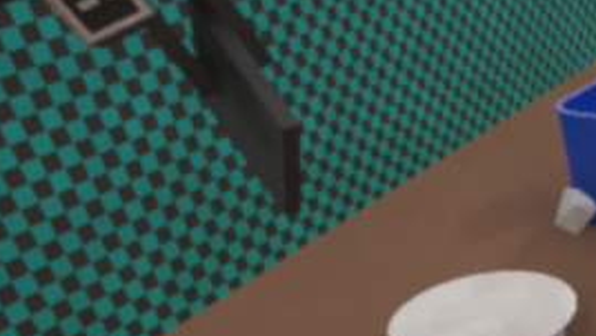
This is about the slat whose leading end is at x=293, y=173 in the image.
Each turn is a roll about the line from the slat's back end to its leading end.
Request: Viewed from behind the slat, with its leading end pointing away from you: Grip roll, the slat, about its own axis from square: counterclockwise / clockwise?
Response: Counterclockwise
